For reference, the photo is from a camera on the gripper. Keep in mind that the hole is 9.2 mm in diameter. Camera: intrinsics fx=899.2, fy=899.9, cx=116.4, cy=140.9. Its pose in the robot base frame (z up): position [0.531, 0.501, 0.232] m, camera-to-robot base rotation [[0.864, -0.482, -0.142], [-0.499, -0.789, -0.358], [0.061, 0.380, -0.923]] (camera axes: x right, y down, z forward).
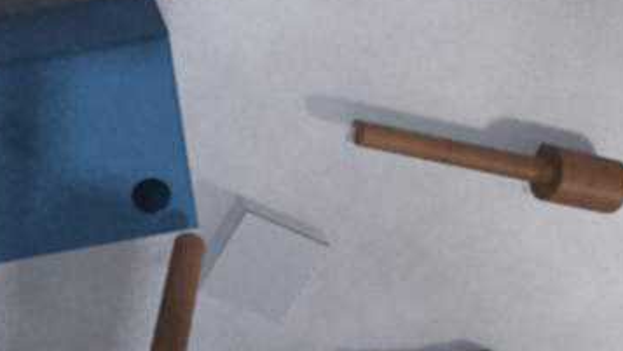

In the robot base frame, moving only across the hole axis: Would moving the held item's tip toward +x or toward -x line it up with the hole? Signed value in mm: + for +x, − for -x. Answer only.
-4.8
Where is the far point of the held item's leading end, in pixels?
(193, 257)
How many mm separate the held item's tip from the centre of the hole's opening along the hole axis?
21.9 mm
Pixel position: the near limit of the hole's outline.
(146, 178)
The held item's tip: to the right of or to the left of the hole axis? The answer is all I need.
Right
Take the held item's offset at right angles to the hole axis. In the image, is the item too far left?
No
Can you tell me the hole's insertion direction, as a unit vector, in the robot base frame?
[0.00, 0.00, -1.00]
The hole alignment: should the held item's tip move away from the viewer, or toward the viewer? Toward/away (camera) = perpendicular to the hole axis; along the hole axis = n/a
Toward
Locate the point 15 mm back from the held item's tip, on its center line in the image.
(179, 294)
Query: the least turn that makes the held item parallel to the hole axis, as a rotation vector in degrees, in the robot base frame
[-3, 19, 0]
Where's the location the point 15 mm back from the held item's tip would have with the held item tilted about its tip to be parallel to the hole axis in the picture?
(199, 281)
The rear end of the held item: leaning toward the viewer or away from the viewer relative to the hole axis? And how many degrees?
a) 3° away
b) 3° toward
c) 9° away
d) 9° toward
c
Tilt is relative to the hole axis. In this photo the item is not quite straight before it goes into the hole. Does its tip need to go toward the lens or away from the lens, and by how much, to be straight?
Away from the lens, 9°
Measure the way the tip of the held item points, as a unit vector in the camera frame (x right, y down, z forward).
[0.20, -0.56, 0.80]
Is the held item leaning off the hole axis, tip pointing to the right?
Yes
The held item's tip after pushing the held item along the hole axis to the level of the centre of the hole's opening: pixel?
(177, 199)
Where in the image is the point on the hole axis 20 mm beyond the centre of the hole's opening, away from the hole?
(159, 237)
